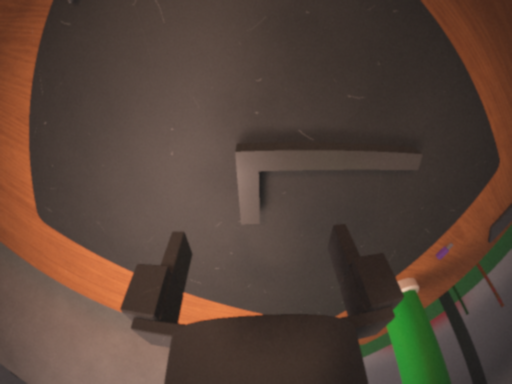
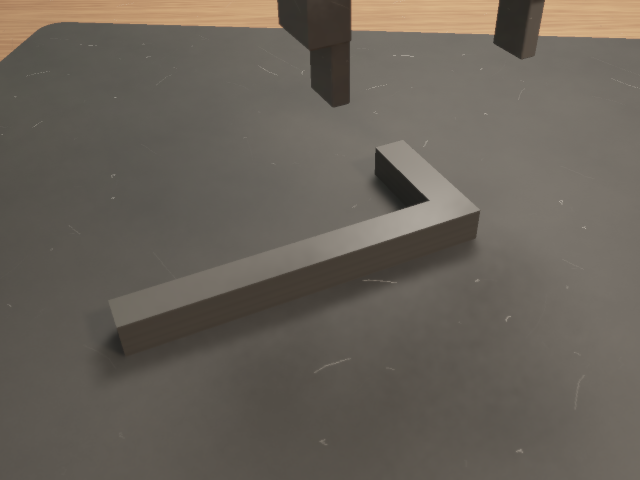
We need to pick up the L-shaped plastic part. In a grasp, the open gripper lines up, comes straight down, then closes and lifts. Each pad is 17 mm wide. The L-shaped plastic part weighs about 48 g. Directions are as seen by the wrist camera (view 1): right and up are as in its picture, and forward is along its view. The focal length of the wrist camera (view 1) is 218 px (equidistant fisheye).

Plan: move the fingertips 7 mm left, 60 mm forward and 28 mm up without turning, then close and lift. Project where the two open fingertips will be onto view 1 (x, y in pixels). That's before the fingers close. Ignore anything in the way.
(201, 192) and (298, 188)

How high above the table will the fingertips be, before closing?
7 mm

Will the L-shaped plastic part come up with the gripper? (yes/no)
yes

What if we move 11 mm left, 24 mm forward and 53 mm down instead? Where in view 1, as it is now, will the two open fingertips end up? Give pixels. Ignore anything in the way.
(189, 303) and (299, 301)

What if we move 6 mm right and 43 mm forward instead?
(213, 231) and (318, 226)

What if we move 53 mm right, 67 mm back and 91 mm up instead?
(301, 1) and (463, 48)
